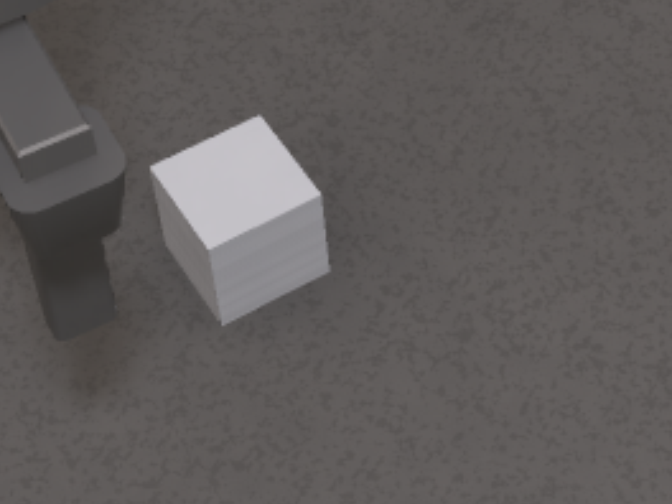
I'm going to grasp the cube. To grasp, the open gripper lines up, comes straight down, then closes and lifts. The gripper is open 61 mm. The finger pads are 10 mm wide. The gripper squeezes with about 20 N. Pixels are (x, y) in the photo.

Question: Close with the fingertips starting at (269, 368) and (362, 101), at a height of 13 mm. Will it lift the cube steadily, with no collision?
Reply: No.
